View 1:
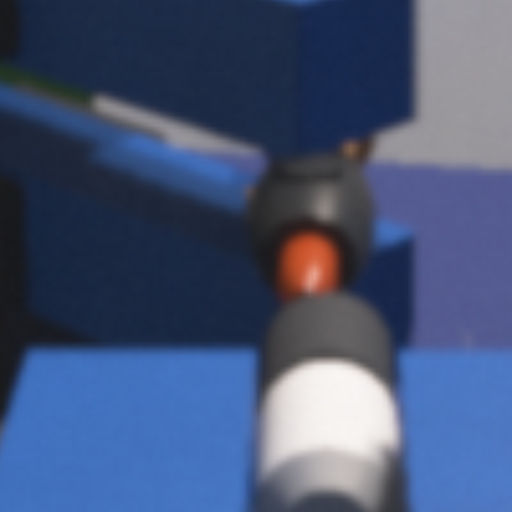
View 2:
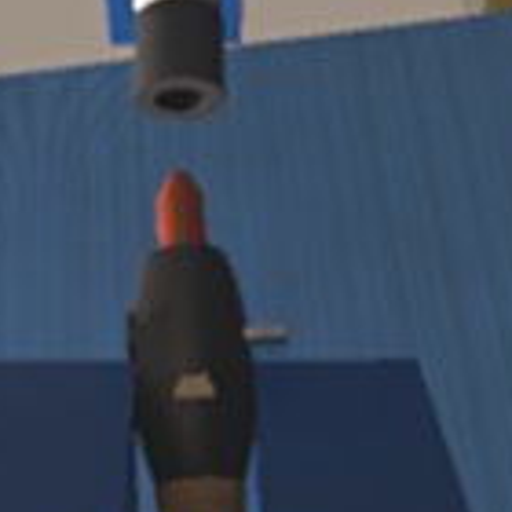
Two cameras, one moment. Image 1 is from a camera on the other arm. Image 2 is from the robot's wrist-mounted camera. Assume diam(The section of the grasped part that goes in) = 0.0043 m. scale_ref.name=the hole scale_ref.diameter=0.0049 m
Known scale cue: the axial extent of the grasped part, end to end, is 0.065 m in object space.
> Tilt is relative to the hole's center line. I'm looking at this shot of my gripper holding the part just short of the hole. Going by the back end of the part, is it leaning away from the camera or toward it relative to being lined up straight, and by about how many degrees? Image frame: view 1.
Away from the camera, 3°
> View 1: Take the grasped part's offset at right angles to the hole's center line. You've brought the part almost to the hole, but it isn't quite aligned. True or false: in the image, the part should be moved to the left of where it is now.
False
